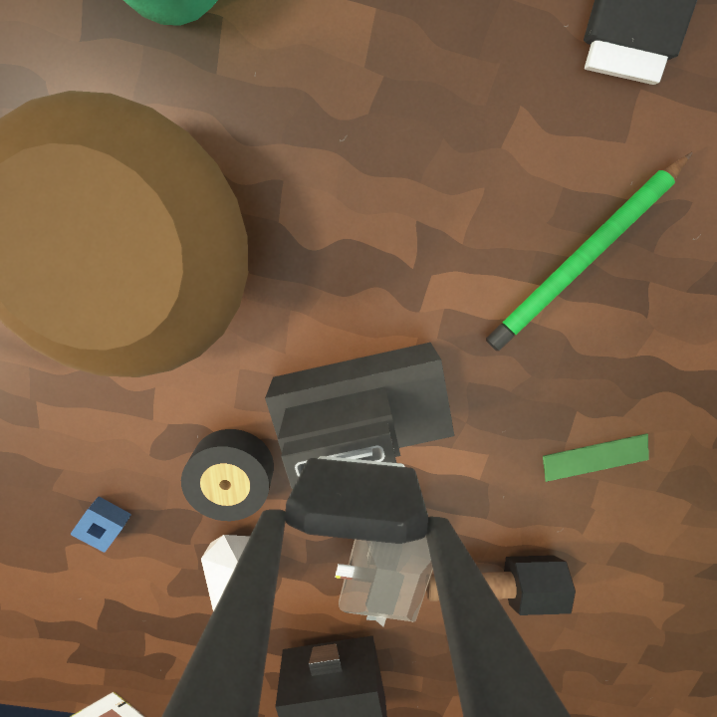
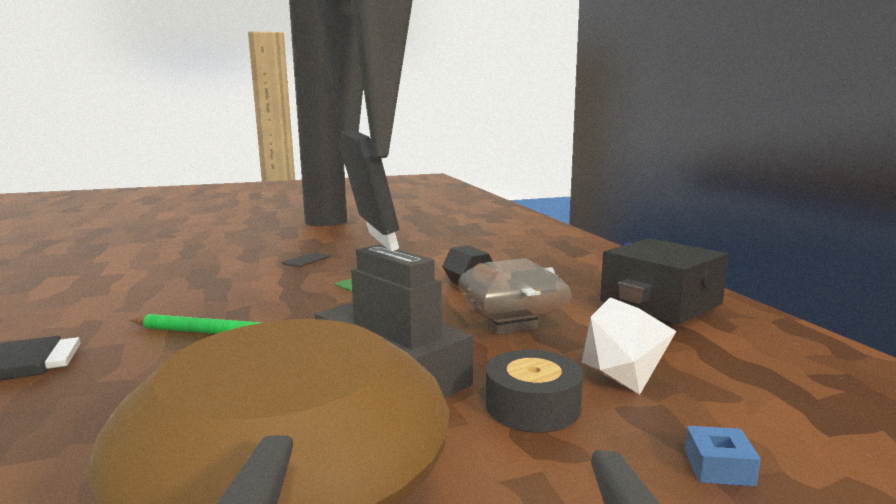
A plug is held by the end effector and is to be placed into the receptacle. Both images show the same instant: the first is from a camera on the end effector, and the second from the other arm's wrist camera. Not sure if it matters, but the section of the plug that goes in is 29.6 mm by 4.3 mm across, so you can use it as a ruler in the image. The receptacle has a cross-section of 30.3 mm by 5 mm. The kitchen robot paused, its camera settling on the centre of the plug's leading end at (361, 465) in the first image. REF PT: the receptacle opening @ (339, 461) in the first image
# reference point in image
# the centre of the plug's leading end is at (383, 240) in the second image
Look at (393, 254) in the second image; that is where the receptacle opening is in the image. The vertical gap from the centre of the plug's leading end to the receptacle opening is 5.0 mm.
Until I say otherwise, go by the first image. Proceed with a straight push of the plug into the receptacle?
Not yet. Swing the plug's back end 3.6° to the right and 15.0° away from the viewer, pivoting on its tip. Roll it 17.7° anticlockwise, as seen from its back end. Move the plug 7.4 mm to the left and 1.2 mm away from the viewer. Then push it straight in.
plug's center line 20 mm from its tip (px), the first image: (359, 485)
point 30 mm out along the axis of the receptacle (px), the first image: (339, 516)
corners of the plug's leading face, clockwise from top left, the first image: (318, 455), (404, 463), (403, 476), (317, 467)
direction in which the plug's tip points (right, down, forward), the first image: [0.03, -0.07, 1.00]
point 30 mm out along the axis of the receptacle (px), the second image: (391, 187)
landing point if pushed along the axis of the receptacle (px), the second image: (383, 250)
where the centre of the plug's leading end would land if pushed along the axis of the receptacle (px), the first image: (360, 458)
